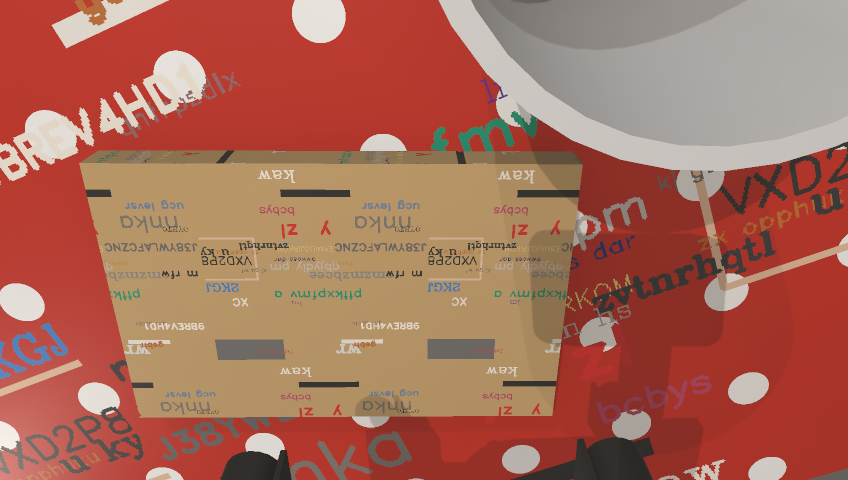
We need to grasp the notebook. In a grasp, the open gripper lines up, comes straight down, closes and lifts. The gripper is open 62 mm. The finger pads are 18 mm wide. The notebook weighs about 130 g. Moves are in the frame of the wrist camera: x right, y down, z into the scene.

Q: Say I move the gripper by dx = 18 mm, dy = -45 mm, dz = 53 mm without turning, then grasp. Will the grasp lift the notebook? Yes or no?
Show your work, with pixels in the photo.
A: Open fingertips: (387, 265) and (591, 257)
Their height above the table: 16 mm
Way in: clear.
Between the pads: nothing. They close 4 mm short of it.
Answer: No

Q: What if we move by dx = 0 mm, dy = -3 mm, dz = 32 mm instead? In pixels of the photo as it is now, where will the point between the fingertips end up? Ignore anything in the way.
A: (431, 419)

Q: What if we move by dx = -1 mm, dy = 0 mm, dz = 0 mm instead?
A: (429, 474)
